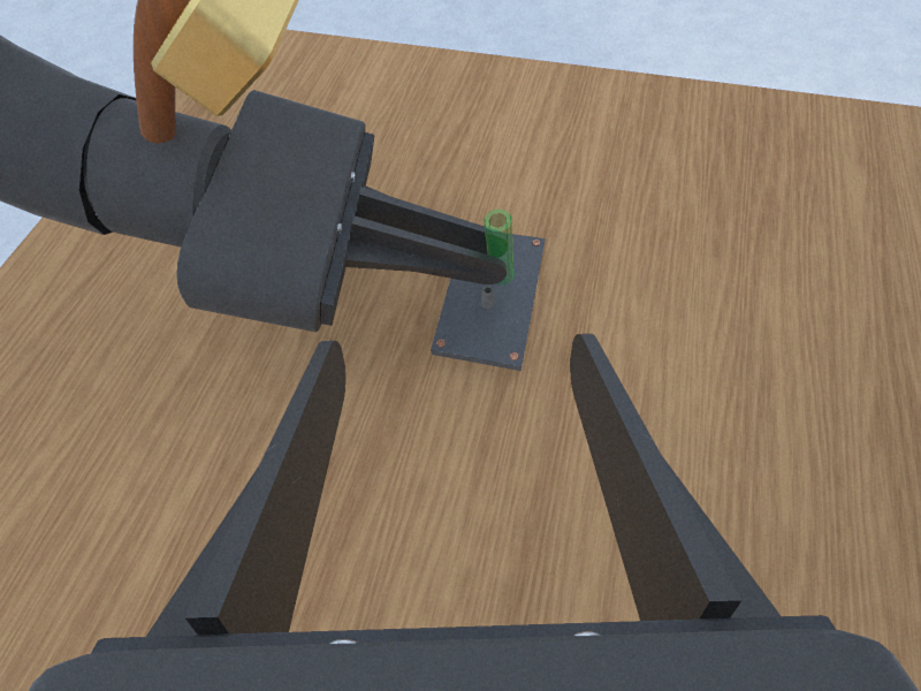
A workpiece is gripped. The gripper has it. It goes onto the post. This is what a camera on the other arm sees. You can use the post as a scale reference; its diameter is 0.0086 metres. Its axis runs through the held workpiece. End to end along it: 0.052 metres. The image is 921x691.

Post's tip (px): [487, 290]
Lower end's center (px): [502, 275]
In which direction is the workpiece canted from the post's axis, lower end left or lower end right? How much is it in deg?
Right, 4 degrees
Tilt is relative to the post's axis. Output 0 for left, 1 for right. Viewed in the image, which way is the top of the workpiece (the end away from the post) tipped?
0
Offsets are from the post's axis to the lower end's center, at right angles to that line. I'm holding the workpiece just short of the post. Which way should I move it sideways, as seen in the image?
Left.
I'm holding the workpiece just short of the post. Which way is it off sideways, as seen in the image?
Right.
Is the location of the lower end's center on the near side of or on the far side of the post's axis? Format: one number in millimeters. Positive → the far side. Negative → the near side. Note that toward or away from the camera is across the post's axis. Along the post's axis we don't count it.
7.4
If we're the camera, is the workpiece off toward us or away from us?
away from us
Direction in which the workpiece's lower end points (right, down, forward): [0.13, 0.41, 0.90]
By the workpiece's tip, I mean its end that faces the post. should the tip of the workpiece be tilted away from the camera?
no
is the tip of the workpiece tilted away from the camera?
yes
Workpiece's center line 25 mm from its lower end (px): [500, 251]
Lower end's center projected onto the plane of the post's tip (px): [501, 280]
